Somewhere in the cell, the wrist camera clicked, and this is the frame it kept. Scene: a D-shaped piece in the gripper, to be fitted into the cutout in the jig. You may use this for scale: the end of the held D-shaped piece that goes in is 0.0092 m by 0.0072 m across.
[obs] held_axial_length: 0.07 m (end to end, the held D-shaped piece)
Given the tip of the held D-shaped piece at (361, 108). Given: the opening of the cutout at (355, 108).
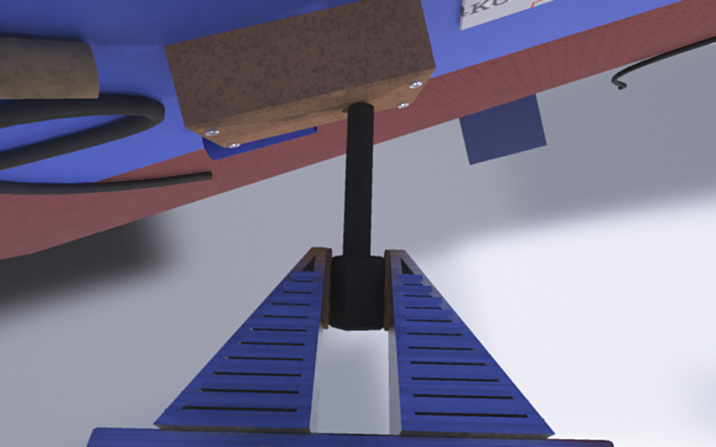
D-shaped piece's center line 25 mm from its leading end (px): (359, 182)
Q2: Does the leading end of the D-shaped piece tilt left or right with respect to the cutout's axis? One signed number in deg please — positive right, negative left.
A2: 14.4
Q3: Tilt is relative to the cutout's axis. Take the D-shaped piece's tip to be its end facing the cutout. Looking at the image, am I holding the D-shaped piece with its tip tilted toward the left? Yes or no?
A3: No
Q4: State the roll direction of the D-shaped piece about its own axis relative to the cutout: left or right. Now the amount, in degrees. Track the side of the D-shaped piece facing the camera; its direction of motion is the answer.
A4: Right, 24.7°
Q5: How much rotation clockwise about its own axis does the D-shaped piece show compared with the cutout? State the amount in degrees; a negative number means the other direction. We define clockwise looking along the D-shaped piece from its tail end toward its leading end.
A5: 24.7
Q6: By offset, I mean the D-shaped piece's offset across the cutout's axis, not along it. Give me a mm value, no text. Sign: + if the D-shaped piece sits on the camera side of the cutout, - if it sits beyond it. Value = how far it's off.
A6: 5
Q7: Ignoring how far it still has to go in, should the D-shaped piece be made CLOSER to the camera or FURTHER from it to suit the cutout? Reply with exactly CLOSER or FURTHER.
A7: FURTHER
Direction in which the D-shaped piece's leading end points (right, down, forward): [0.03, -0.99, 0.16]
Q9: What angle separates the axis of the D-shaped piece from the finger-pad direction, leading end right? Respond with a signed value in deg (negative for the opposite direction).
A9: 0.0
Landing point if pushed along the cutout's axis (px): (360, 103)
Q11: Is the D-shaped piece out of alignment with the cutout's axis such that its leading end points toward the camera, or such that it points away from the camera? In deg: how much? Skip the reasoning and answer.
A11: Away, 13.1°
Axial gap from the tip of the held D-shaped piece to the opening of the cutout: 0.002 m
